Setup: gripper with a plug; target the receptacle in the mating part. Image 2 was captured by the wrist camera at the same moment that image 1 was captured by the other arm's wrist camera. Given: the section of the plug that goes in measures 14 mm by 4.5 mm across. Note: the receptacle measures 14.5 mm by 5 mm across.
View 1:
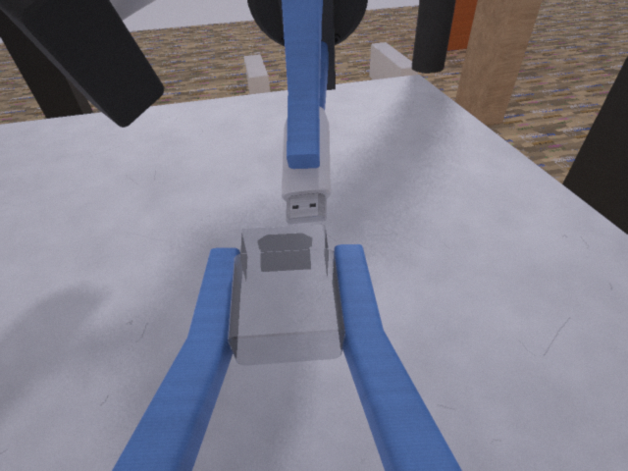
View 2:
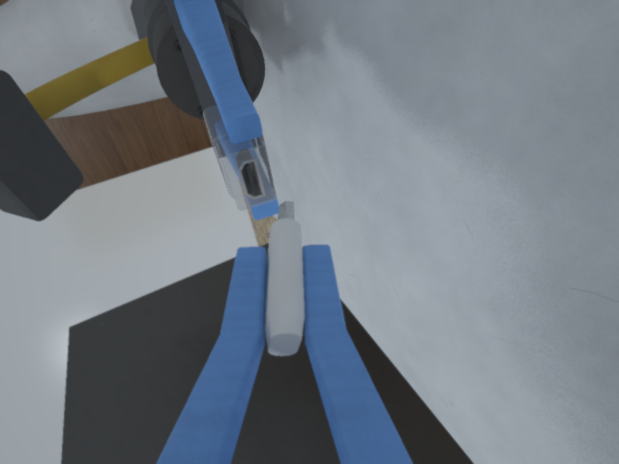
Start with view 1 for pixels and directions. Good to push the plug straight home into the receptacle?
Not yet. Swing the plug's tail end 4.0° left and 17.5° to the far side, pivoting on its leading end. Turn it 14.7° counterclockwise, as seen from its tail end. Shift the plug 7 mm left and 7 mm to the near side. Then slide it straight in.

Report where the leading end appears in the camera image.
[305, 220]

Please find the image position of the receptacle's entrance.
[285, 241]

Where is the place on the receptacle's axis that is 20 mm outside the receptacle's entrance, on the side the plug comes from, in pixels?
[283, 195]

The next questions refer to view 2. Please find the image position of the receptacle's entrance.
[251, 180]

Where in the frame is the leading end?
[284, 214]

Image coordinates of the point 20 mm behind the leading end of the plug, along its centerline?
[284, 263]

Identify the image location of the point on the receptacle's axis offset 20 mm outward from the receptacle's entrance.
[266, 216]

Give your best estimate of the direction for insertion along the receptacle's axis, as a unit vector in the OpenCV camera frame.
[-0.34, -0.66, 0.67]

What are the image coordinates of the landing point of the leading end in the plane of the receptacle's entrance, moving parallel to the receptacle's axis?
[273, 190]

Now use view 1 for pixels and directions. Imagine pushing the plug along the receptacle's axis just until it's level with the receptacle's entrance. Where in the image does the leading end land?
[308, 253]

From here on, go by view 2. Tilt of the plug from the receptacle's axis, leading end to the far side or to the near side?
near side

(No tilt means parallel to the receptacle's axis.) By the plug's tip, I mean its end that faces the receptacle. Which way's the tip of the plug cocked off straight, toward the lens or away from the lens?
Toward
